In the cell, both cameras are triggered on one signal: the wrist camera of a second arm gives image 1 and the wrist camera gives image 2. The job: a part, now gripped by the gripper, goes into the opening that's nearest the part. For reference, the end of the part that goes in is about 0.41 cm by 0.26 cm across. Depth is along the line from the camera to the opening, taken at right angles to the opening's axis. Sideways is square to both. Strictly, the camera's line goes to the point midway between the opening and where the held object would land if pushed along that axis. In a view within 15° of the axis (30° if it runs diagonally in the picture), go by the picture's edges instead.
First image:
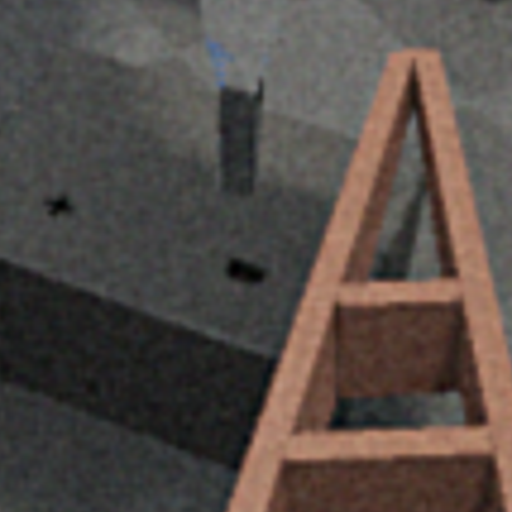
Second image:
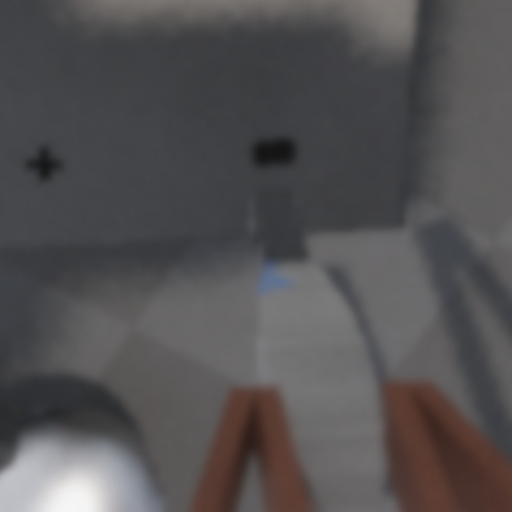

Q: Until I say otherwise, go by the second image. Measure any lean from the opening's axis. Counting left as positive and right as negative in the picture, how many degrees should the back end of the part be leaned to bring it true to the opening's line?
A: -2°

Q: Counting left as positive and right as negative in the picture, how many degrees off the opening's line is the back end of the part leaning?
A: 2°

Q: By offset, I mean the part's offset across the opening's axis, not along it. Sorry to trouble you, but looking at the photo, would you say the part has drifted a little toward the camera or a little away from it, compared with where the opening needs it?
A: toward

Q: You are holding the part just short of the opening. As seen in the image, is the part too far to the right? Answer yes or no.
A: No

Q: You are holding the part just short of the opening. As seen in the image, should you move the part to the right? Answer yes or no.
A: Yes
